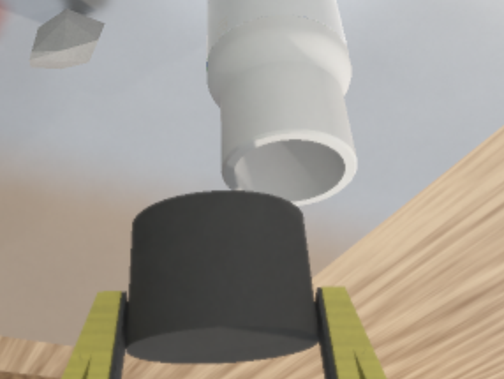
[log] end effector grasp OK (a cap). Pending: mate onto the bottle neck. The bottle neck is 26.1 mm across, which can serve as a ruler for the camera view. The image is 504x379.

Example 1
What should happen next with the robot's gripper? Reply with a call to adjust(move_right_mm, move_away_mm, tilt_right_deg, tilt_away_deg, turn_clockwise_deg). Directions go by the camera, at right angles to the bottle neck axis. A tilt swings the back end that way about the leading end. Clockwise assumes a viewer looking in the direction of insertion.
adjust(13.6, 2.4, -1, -9, 0)
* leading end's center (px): (218, 222)
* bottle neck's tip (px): (289, 172)
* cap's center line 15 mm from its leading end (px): (222, 317)
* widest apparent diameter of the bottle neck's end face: 131 px
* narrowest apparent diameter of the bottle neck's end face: 72 px
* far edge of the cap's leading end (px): (223, 249)
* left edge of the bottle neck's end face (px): (224, 176)
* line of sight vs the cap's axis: 71 degrees
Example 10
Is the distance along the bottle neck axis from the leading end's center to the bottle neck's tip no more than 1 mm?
no
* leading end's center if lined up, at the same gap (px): (295, 225)
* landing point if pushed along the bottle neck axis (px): (217, 169)
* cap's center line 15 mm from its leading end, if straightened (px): (218, 313)
